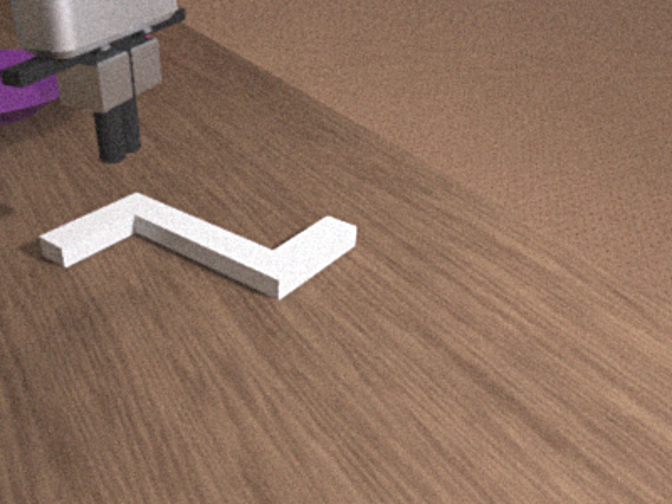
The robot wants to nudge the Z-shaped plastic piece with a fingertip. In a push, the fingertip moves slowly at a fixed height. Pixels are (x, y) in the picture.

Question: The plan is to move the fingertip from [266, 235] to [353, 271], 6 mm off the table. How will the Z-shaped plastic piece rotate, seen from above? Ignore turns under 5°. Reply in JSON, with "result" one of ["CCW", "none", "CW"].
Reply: {"result": "CW"}
